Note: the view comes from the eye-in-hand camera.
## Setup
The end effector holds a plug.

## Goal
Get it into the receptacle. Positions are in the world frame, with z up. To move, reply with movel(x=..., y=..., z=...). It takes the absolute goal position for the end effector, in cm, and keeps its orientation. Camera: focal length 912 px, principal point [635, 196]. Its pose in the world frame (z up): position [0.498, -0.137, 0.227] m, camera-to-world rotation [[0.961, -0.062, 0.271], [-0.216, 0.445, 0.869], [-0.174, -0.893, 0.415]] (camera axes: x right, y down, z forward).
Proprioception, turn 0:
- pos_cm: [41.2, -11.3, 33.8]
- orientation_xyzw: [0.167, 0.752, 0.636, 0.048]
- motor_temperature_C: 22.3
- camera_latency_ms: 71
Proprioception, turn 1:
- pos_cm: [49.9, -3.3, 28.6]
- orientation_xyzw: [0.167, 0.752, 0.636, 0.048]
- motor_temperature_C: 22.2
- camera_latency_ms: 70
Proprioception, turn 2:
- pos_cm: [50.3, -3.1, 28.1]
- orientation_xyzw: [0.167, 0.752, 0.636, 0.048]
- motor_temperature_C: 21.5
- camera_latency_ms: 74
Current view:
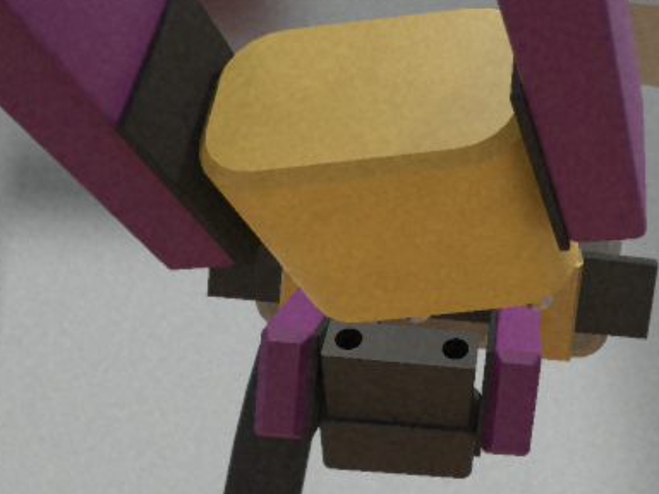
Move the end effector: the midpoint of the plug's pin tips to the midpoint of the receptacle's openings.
movel(x=49.1, y=-0.3, z=28.5)
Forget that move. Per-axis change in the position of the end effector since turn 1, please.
[0.4, 0.2, -0.5]
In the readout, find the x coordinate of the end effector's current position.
50.3
